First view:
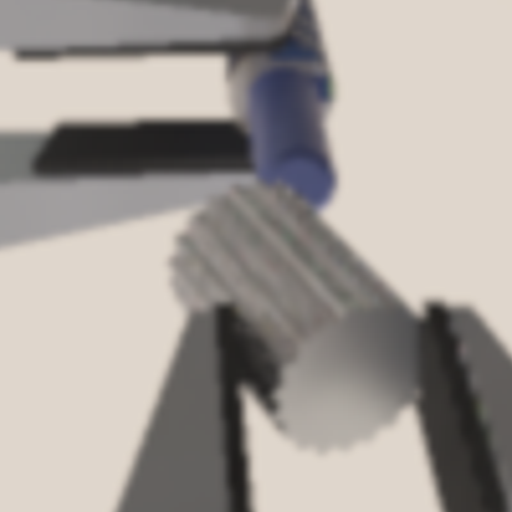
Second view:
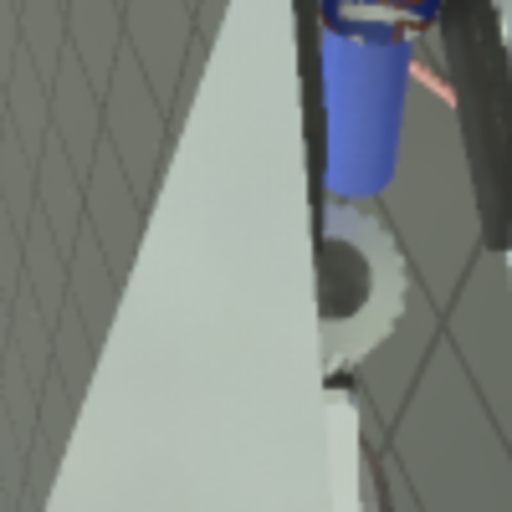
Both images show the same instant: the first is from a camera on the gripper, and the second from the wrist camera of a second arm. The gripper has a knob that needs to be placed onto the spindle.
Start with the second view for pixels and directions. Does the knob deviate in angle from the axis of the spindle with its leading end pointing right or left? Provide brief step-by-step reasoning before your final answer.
Leading end at [331, 278]
10 mm back along its center line: [311, 299]
If it were straight, that would be at [325, 336]
The difference has a component of 17.4 px left
At about 9.71 px/mm, that's 17.4 / 9.71 = 1.8 mm
Its back end leans asin(1.8 / 10) = 10° that way, so its leading end points right
Final answer: right
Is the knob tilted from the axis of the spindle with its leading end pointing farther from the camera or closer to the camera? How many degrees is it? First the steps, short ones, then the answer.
Leading end at [331, 278]
10 mm back along its center line: [311, 299]
If it were straight, that would be at [325, 336]
The difference has a component of 29.9 px farther from the camera
At about 8.23 px/mm, that's 29.9 / 8.23 = 3.6 mm
Its back end leans asin(3.6 / 10) = 21° that way, so its leading end points closer to the camera
Final answer: closer, 21°
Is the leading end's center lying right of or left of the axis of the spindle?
left
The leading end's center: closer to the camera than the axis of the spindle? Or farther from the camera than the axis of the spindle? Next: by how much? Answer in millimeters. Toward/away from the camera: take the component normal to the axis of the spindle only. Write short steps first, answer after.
The second view: leading end at [331, 278], spindle at [353, 171]
The first view: leading end at [241, 252], spindle at [298, 187]
Let g be the gap along the axis, d the offset away from the second view's camera, and s the offset to the right in the second view
s ≈ -0.9 mm
In the second view it looks 10.6 mm out along the axis: 0.64 g - 0.77 d = 10.6
In the first view it looks -6.4 mm across the axis (right is positive): 1.0 d - 0.06 s = -6.4
Solving: g = 8.8 mm, d = -6.5 mm
Final answer: closer, 6.5 mm
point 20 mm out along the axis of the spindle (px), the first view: [316, 285]
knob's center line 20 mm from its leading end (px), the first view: [343, 368]
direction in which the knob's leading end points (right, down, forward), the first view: [-0.45, -0.52, 0.73]
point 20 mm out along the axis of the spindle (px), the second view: [339, 292]
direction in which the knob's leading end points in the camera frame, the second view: [0.16, -0.43, -0.89]
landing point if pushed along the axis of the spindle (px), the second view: [337, 222]
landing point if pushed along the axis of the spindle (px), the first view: [237, 210]
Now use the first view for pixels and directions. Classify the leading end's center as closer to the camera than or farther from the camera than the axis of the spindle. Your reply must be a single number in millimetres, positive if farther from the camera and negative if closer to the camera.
1.6
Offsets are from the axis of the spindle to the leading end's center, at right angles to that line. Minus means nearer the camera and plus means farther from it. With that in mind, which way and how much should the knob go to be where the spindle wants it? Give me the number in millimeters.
-1.6 mm
